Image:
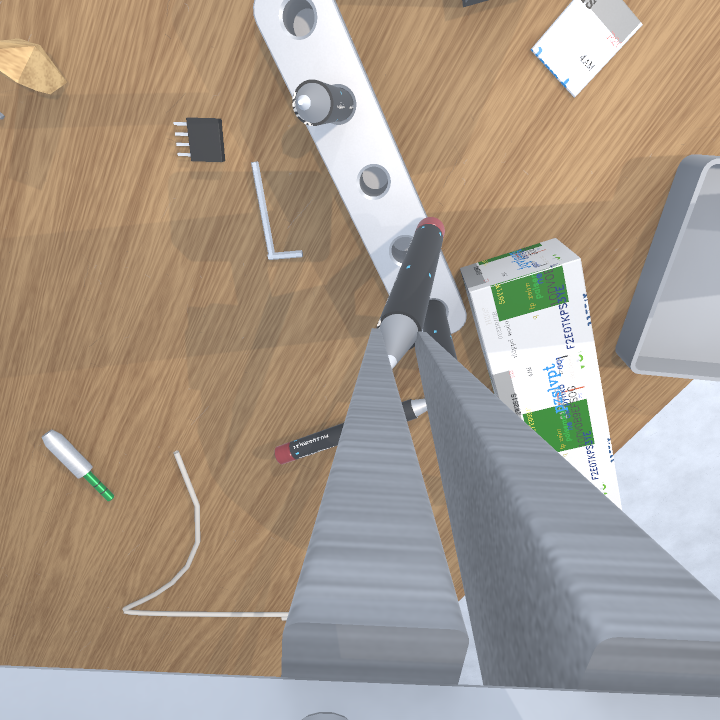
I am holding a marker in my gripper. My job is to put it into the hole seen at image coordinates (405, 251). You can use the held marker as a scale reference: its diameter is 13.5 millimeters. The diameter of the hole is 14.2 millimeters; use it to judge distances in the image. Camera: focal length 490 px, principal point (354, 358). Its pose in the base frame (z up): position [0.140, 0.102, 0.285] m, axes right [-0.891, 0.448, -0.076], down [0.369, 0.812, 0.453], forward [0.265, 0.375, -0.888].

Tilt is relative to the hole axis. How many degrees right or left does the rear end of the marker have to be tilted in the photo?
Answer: 8° right.

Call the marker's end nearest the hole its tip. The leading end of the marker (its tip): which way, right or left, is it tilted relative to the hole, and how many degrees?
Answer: Right, 8°

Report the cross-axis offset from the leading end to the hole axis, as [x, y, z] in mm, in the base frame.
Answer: [16.6, 8.3, 0.0]

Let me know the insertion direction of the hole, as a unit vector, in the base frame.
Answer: [0.00, 0.00, -1.00]

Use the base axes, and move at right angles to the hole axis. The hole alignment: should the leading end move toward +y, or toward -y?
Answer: +y

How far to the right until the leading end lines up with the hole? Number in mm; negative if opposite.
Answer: -11.2

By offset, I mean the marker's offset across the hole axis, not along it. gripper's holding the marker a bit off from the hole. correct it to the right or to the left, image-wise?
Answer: to the left

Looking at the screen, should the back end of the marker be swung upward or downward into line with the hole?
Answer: upward

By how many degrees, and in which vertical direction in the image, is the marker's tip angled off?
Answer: 4° up

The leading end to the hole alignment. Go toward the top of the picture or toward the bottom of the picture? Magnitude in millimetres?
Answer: Down, 14.9 mm
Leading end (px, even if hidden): (430, 230)
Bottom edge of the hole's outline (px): (404, 264)
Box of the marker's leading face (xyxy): [418, 218, 442, 242]
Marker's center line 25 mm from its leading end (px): (425, 246)
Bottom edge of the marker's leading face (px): (429, 242)
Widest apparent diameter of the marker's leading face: 24 px
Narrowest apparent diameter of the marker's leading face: 24 px
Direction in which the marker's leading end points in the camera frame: [0.22, -0.50, 0.84]
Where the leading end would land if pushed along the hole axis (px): (428, 222)
